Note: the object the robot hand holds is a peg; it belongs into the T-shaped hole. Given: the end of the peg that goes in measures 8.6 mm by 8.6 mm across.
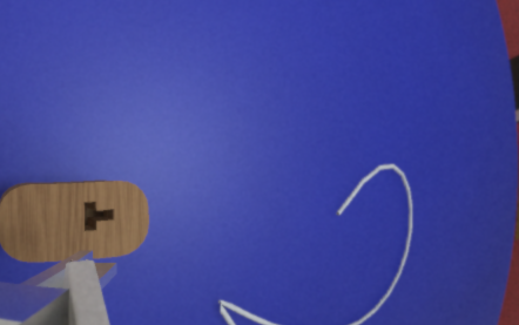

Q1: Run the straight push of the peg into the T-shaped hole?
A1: Not yet. Swing the peg's rear end 28 deg right, pivoting on its leading end. Move the peg 8.8 mm right and 8.7 mm up in the image. Then push it straight in.

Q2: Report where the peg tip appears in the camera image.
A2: (98, 268)

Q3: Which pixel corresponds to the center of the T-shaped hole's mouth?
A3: (99, 215)

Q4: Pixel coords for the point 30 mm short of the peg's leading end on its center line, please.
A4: (49, 306)

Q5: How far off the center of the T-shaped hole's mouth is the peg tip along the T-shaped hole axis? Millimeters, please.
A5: Unclear from nearly end-on: probably 26 to 41 mm. A side view would help.

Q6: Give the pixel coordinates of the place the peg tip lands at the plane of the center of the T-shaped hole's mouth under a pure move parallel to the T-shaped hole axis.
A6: (71, 243)
